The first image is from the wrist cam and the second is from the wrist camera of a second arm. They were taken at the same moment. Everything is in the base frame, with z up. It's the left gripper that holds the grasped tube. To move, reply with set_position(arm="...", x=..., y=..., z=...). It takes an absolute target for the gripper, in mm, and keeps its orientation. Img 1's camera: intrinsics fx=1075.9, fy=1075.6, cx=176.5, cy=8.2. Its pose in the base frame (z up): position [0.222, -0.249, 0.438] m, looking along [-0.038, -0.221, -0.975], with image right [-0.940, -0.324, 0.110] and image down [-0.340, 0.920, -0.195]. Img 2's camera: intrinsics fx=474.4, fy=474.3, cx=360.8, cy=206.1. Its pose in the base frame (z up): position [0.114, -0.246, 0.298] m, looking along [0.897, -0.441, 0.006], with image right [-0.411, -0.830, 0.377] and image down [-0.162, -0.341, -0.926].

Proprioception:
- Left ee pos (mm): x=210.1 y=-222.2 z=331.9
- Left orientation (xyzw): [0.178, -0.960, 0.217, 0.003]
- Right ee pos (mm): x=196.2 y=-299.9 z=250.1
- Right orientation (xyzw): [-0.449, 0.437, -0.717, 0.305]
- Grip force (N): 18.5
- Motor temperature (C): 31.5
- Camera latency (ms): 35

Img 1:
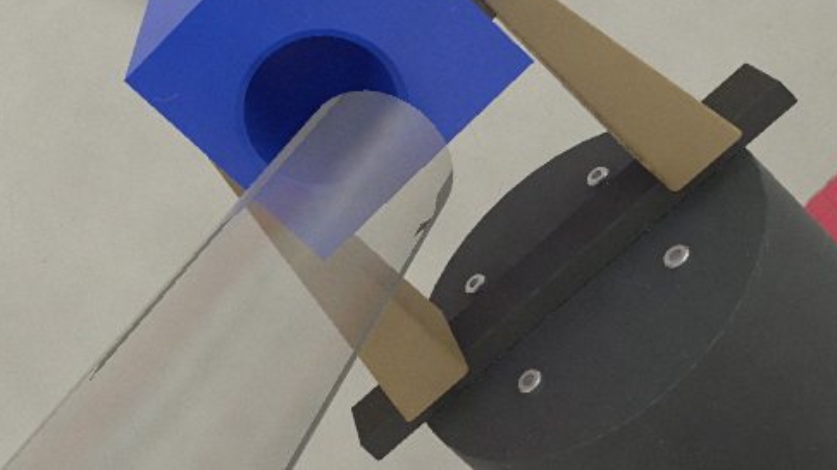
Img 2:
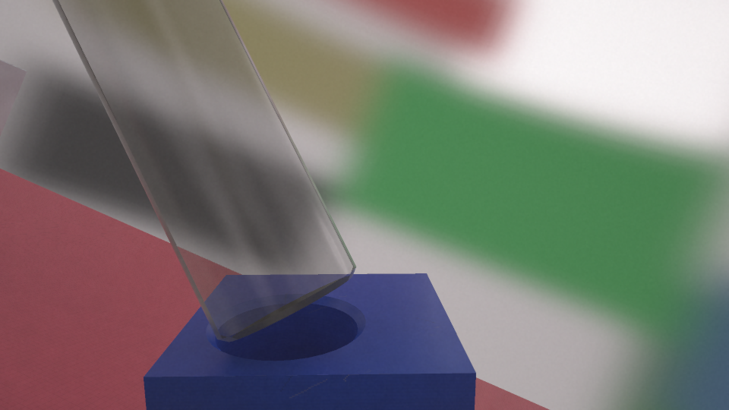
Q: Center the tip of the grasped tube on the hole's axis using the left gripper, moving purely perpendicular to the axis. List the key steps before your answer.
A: Now at x=210.1 y=-222.2 z=331.9
Move by x=9.1 y=-1.6 z=0.7
x: 210.1 + 9.1 = 219.2
y: -222.2 - 1.6 = -223.8
z: 331.9 + 0.7 = 332.6
Answer: set_position(arm="left", x=219.2, y=-223.8, z=332.6)
